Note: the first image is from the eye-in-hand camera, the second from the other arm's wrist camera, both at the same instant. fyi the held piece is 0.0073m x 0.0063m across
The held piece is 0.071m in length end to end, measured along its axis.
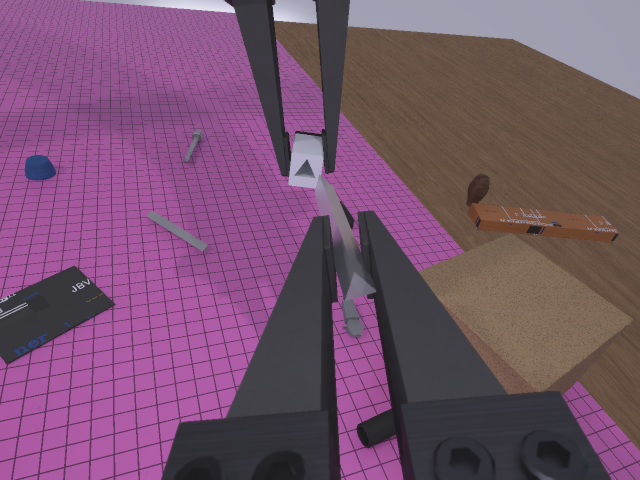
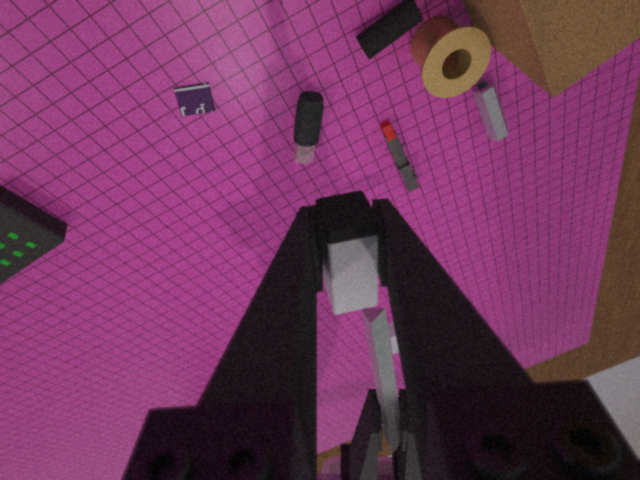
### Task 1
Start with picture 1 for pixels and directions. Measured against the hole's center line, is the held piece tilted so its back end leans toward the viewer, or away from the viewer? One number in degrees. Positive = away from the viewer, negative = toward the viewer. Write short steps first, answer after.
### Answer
Tip at (322, 184)
50 mm back along its center line: (343, 245)
If it were straight, that would be at (323, 261)
The difference has a component of 15.5 px toward the viewer
At about 3.27 px/mm, that's 15.5 / 3.27 = 4.7 mm
Its back end leans asin(4.7 / 50) = 5° that way, so its tip points away from the viewer
Answer: -5
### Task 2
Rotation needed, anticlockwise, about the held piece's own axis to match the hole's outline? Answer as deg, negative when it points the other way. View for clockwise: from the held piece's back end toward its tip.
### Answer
-23
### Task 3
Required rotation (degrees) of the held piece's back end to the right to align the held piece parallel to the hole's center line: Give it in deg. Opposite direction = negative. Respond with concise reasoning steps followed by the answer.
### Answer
Tip at (322, 184)
50 mm back along its center line: (343, 245)
If it were straight, that would be at (323, 261)
The difference has a component of 19.0 px to the right
At about 3.86 px/mm, that's 19.0 / 3.86 = 4.9 mm
Its back end leans asin(4.9 / 50) = 6° that way, so its tip points to the left
Answer: -6
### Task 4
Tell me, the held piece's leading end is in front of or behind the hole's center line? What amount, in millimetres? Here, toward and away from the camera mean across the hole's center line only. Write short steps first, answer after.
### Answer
Picture 1: tip at (322, 184), hole at (305, 171)
Picture 2: tip at (372, 313), hole at (349, 292)
Let g be the gap along the axis, d the offset away from picture 1's camera, and s the offset to the right in picture 1
s ≈ 6.4 mm
In picture 1 it looks 4.5 mm out along the axis: 0.37 g + 0.93 d - 0.05 s = 4.5
In picture 2 it looks 6.4 mm out along the axis: 0.68 g - 0.73 d - 0.1 s = 6.4
Solving: g = 11.2 mm, d = 0.7 mm
Answer: behind, 0.7 mm
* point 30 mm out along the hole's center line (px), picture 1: (303, 205)
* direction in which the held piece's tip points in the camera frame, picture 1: [-0.10, -0.42, 0.90]
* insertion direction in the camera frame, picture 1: [0.00, -0.51, 0.86]
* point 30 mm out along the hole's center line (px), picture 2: (353, 356)
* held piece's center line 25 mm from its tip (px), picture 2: (381, 367)
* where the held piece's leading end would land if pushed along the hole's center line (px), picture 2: (372, 286)
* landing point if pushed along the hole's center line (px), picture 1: (322, 173)
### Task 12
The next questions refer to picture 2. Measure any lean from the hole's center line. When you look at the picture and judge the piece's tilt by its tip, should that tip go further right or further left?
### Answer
The tip should go further right.
